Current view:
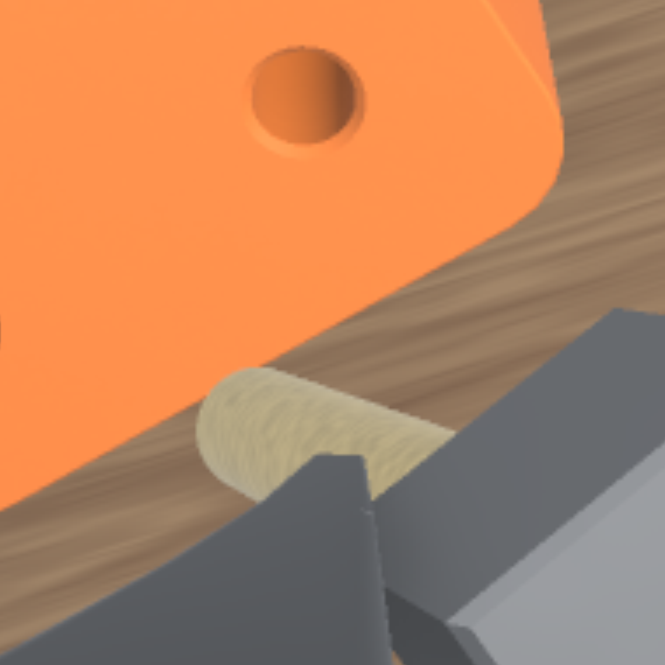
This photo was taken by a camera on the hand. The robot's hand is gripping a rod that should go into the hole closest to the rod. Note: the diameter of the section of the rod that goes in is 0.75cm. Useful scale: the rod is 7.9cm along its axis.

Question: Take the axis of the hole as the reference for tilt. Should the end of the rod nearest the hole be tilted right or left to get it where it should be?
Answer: right
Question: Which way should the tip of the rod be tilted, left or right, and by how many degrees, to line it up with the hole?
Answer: Right, 12 degrees
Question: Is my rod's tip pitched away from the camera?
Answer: Yes.
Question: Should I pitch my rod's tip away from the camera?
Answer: No.
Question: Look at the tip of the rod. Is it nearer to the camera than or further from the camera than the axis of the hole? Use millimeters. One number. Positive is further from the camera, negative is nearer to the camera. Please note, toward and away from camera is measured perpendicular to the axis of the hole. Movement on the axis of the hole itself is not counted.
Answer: 1.3
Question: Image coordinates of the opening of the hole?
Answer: (303, 103)
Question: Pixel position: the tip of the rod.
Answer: (257, 429)
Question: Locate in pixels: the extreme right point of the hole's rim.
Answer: (356, 104)
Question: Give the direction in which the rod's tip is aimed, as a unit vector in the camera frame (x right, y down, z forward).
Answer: [-0.28, 0.05, 0.96]
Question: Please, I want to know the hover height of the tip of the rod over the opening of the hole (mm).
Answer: 42.2
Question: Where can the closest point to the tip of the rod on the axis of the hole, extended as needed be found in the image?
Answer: (299, 411)
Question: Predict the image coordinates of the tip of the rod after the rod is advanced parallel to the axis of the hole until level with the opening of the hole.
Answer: (269, 117)
